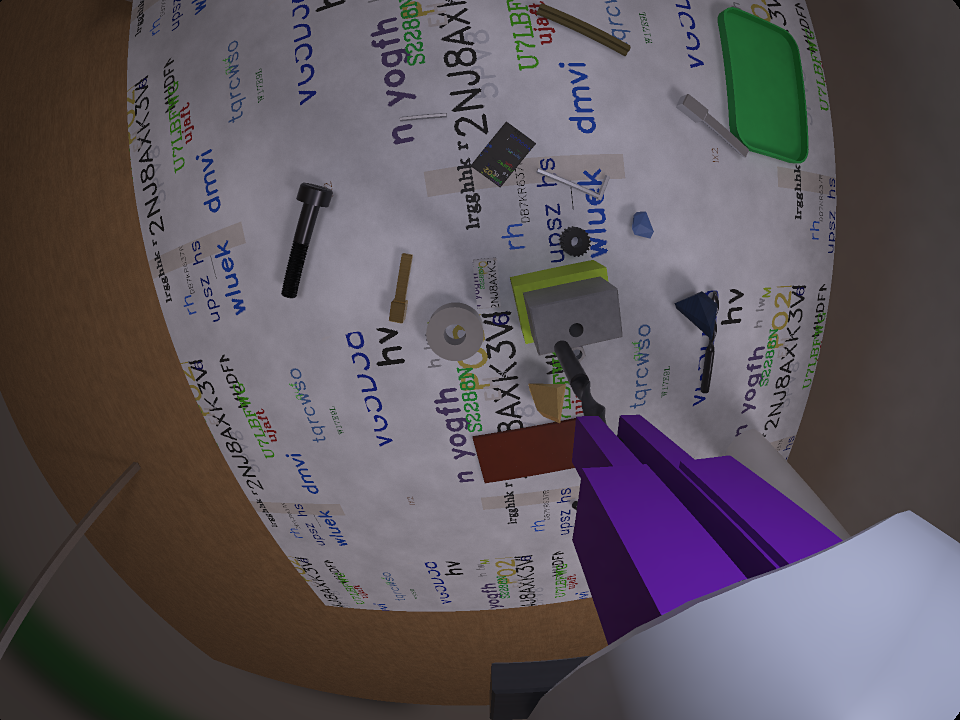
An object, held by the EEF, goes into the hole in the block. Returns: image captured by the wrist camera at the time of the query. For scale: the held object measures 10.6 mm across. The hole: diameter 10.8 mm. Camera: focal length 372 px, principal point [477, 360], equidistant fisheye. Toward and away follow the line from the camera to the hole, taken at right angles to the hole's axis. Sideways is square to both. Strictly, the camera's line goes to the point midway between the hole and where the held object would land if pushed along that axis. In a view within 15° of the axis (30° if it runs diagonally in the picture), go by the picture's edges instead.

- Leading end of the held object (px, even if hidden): [561, 347]
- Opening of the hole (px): [576, 330]
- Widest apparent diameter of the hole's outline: 15 px
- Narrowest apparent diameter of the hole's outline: 14 px
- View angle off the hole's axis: 24°
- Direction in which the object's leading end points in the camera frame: [0.01, -0.40, 0.92]
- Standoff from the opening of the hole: 22 mm
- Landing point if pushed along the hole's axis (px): [555, 335]
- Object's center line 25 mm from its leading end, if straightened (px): [569, 363]
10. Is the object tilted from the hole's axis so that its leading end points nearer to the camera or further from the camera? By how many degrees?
1° further
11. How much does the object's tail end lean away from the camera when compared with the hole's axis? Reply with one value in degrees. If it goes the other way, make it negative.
-1
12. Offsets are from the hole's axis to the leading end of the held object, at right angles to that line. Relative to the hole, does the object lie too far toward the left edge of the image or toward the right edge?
It lies too far toward the left edge.
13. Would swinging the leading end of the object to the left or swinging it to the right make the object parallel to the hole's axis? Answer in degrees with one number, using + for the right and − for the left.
0
